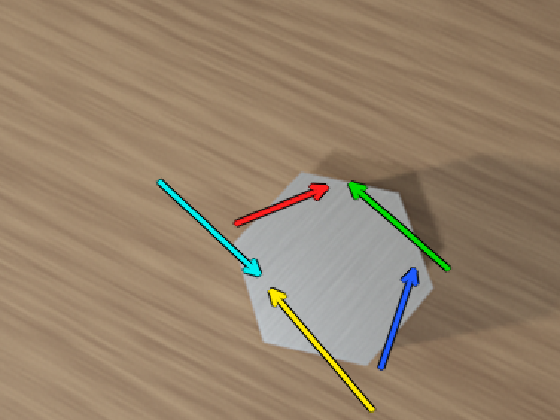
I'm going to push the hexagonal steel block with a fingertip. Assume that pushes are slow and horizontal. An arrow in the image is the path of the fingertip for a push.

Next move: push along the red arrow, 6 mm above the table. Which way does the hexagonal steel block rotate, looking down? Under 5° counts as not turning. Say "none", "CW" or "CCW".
CW
